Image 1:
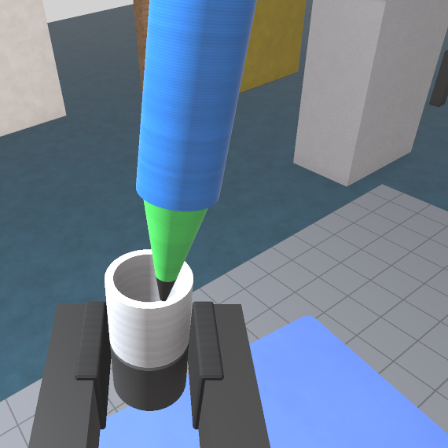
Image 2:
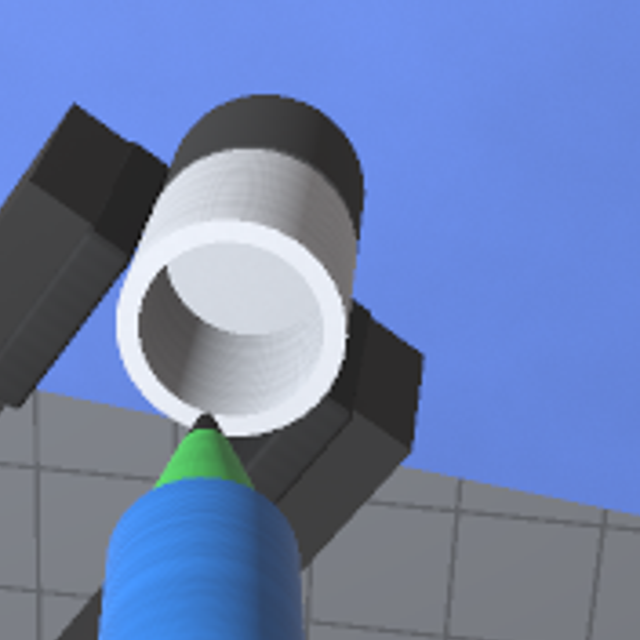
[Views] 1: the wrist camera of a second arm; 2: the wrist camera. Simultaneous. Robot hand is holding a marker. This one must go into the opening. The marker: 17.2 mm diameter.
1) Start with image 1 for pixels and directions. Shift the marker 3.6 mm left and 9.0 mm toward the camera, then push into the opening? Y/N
No. That move goes the wrong way. Tilt the marker's tail end 5 deg left and 3 deg toward the camera, pivoting on its leading end. Shift the marker 3.6 mm left and 9.0 mm away from the camera. Then push it straight in.
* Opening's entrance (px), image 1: x=148, y=276
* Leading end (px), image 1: x=163, y=298
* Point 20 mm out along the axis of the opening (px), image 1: x=148, y=212
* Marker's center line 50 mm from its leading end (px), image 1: x=190, y=89
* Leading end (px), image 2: x=206, y=419
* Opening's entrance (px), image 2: x=230, y=331
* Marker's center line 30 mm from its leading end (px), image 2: x=203, y=565
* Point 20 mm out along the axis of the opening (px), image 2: x=208, y=415
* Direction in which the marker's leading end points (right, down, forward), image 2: [0.00, -0.51, 0.86]
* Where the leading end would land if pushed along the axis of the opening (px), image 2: x=206, y=416
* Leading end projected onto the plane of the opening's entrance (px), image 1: x=163, y=301
